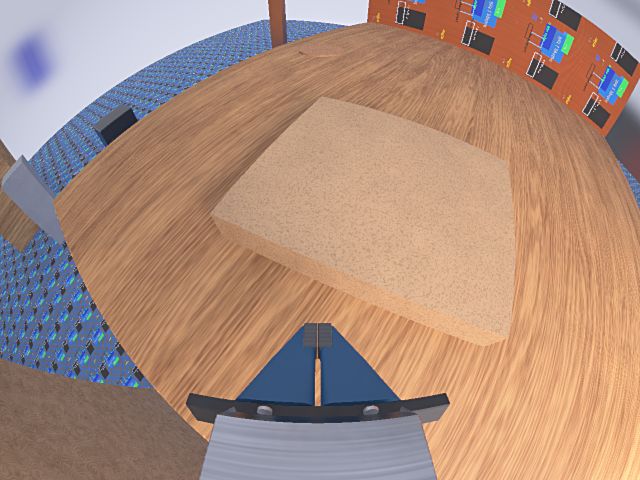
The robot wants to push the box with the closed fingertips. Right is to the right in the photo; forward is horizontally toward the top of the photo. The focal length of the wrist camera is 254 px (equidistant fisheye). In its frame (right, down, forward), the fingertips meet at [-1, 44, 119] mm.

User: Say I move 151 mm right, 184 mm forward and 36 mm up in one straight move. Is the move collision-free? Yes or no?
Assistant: No

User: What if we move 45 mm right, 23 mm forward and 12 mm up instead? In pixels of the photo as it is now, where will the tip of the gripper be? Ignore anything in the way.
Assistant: [407, 275]

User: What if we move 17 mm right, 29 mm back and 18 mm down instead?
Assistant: [348, 386]
